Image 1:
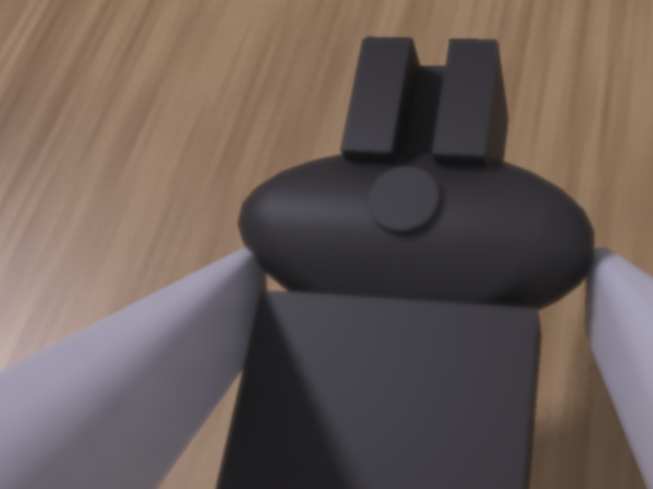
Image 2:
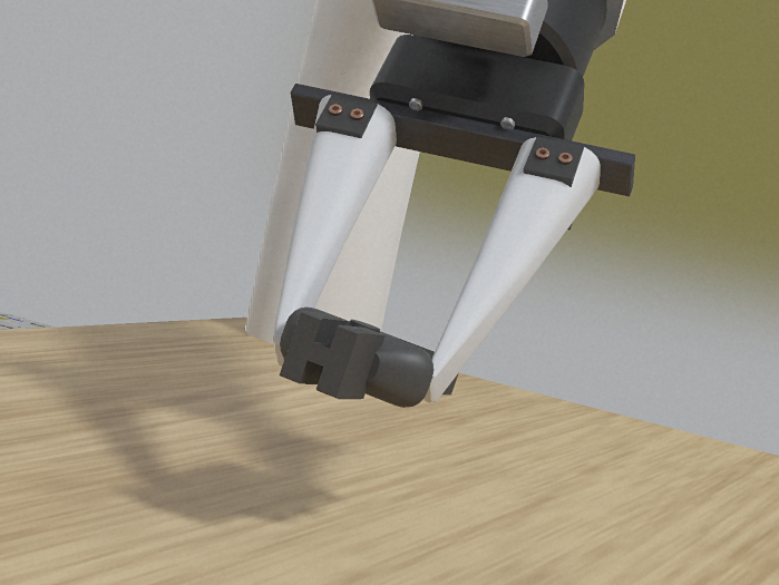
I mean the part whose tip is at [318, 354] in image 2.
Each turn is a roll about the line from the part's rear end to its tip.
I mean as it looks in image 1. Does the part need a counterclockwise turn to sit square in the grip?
no
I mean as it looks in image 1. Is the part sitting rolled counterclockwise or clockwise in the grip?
counterclockwise
